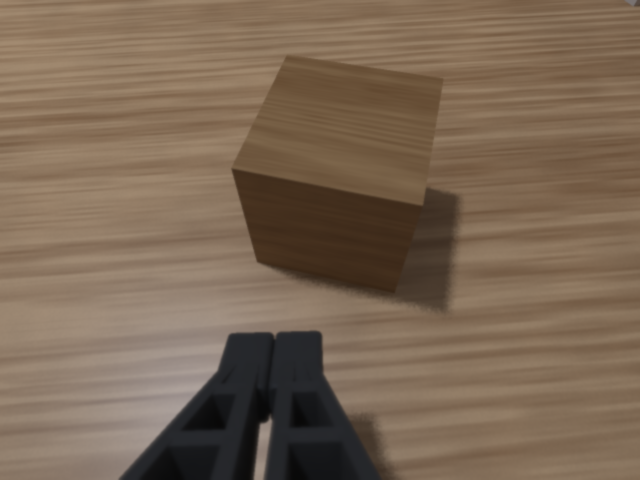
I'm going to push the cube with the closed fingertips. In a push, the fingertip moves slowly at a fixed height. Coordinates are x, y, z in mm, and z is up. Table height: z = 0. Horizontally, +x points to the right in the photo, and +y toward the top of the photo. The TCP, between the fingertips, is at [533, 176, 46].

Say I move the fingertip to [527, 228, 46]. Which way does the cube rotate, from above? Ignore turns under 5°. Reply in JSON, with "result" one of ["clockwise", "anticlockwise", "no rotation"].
{"result": "clockwise"}
